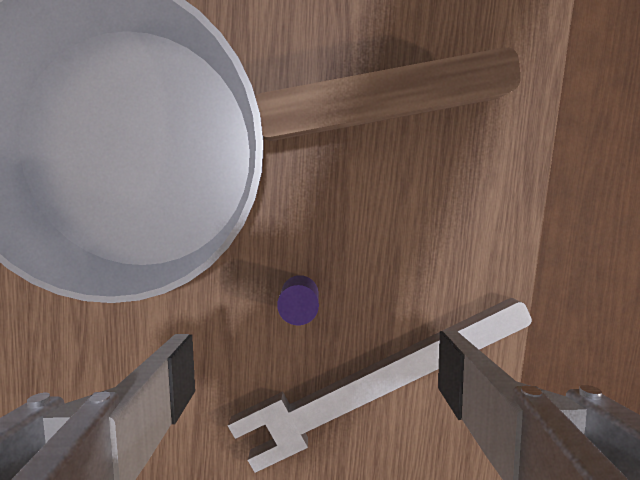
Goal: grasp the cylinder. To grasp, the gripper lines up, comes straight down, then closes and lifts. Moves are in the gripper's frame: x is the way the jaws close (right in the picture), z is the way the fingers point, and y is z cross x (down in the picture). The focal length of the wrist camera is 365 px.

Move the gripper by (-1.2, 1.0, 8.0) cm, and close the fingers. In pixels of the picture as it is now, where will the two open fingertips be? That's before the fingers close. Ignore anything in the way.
(219, 317) and (374, 315)

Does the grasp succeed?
Yes.

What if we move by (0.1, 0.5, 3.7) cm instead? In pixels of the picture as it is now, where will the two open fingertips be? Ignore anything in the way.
(221, 337) and (415, 335)

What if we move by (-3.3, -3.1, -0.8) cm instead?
(89, 291) and (357, 288)
